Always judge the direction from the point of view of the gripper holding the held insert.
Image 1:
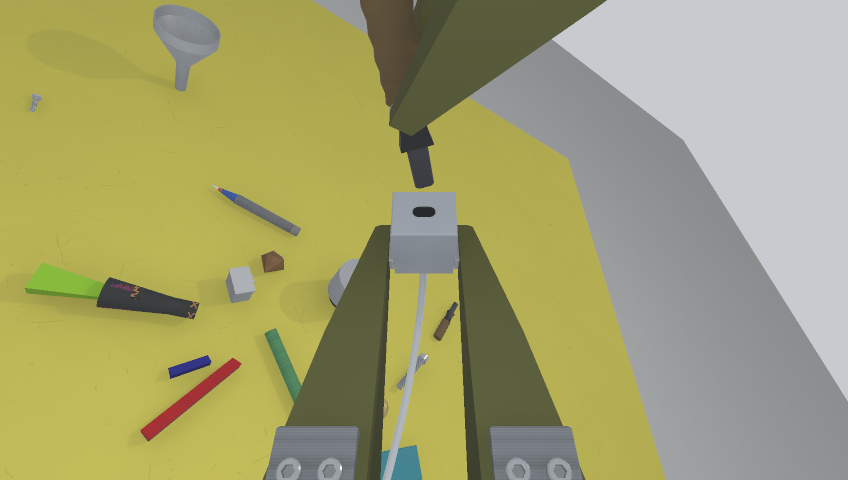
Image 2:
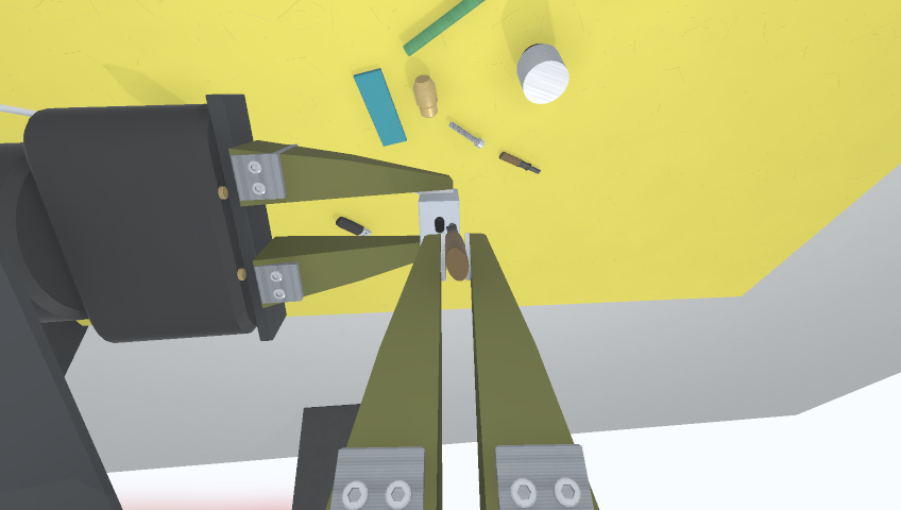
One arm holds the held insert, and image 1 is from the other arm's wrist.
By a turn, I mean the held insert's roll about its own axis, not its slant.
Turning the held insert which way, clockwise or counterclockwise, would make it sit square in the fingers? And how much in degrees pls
13° clockwise

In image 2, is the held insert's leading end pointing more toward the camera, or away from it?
Away

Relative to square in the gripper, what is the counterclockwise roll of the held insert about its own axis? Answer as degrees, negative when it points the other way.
13

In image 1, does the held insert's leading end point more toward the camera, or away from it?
Away
